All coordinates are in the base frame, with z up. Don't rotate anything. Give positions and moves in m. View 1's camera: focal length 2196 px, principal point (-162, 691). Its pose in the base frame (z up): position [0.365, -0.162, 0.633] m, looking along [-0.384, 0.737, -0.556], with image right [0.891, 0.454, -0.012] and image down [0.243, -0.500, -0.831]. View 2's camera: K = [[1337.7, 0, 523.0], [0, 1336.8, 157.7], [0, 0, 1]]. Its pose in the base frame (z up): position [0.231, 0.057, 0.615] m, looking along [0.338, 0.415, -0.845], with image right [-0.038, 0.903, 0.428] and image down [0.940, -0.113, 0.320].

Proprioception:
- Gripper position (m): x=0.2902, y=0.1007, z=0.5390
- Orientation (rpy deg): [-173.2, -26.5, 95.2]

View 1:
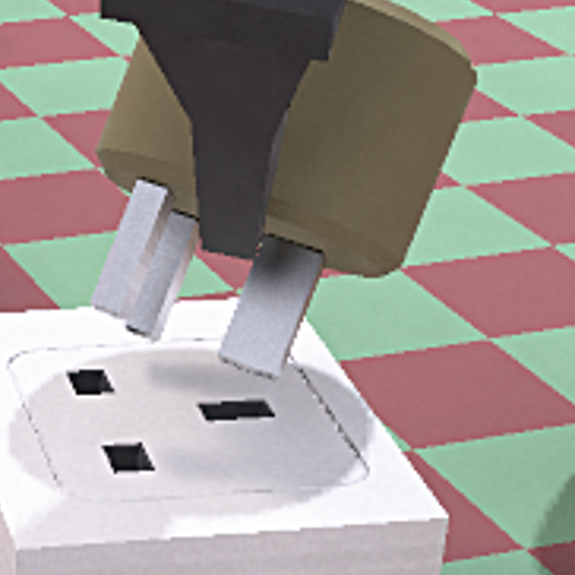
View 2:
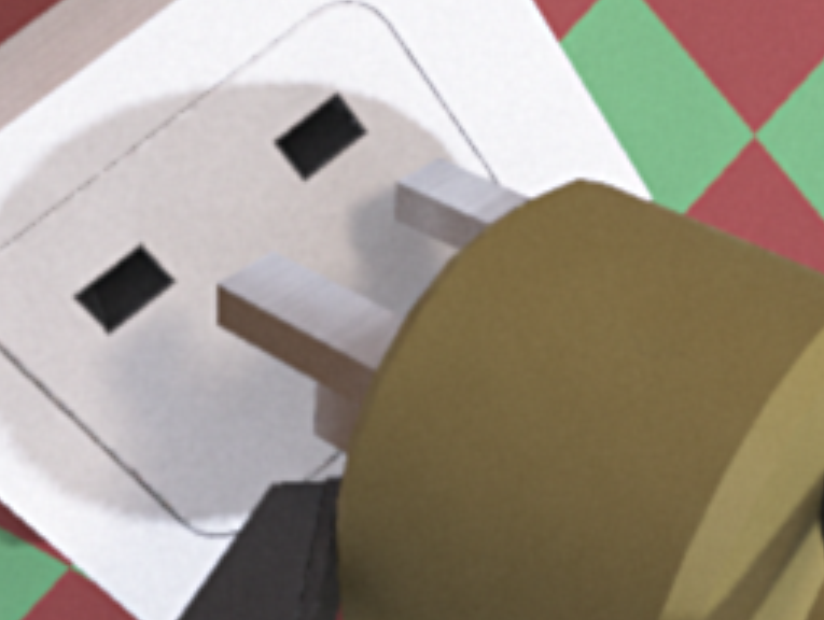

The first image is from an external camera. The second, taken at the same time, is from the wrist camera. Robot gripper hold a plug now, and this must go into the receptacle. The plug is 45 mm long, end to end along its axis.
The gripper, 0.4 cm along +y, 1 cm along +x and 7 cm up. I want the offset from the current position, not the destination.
x=0.0100, y=0.0040, z=0.0700
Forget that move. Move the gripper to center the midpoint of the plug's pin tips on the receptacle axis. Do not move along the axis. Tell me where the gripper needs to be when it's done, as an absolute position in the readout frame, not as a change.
x=0.2897, y=0.0990, z=0.5390
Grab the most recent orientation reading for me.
[-173.2, -26.5, 95.2]
